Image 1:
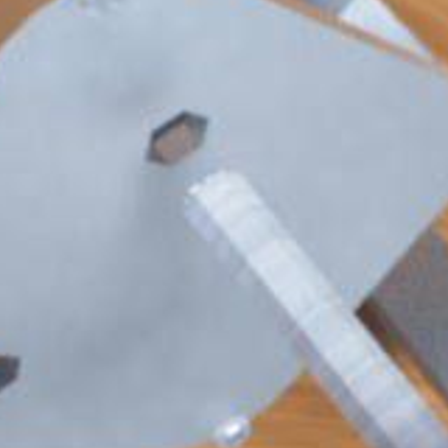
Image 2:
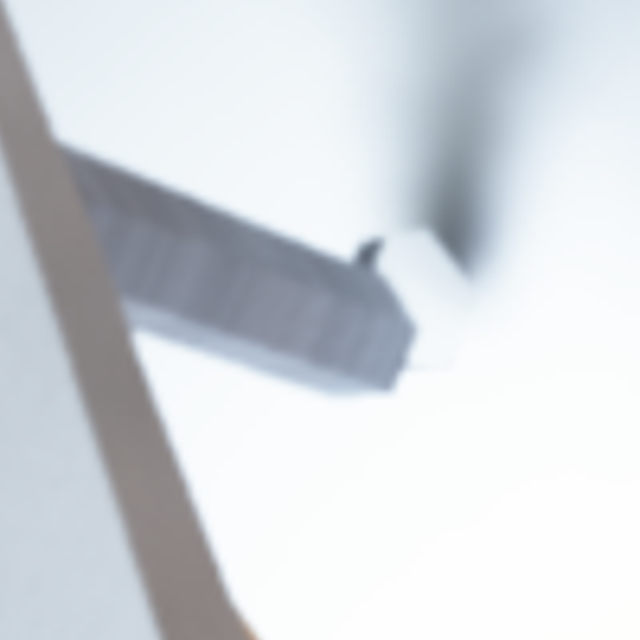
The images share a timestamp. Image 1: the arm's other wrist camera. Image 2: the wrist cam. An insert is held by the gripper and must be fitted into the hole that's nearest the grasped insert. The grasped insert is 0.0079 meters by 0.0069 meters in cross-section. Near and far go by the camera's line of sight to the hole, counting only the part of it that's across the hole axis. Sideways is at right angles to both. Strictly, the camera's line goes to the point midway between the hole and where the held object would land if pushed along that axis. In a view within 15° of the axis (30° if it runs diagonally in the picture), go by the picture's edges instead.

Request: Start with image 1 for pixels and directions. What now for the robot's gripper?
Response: Tilt the insert's tail end 15 deg closer to the camera, pivoting on its tip. Shift the insert 0.6 mm right and 1.5 mm farther from the camera. Then guide it straight in.
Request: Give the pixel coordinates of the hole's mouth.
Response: (177, 139)
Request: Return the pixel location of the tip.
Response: (208, 188)
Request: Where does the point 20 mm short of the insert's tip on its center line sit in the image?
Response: (312, 318)
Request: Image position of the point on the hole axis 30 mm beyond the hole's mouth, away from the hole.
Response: (309, 313)
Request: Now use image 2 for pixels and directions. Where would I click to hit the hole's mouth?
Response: (405, 302)
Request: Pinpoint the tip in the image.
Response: (361, 338)
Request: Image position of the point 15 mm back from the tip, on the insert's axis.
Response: (233, 289)
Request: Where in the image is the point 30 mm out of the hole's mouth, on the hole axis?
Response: (194, 346)
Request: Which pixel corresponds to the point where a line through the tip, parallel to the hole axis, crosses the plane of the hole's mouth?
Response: (422, 324)
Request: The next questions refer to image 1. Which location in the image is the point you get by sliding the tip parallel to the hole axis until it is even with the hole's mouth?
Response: (168, 136)
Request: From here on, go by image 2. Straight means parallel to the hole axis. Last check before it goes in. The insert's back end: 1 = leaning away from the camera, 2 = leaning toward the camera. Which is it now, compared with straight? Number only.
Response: 1
